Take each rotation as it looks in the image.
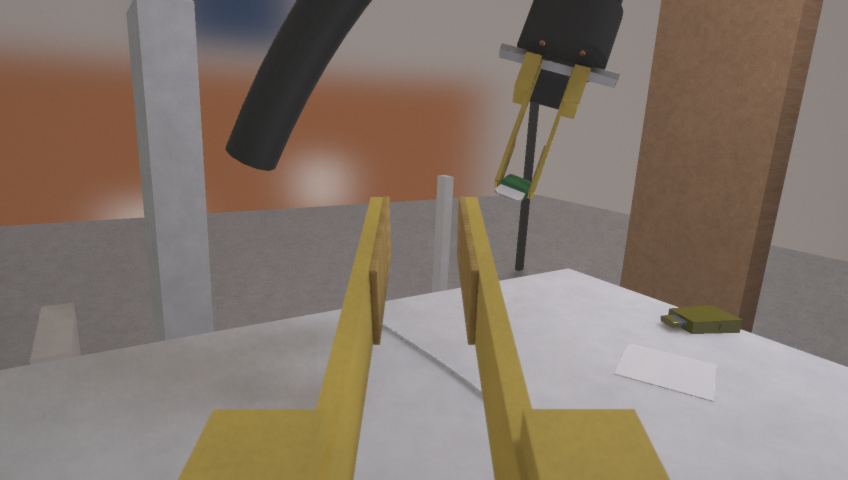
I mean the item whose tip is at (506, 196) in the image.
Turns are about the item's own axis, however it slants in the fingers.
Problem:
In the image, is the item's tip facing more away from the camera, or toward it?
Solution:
toward
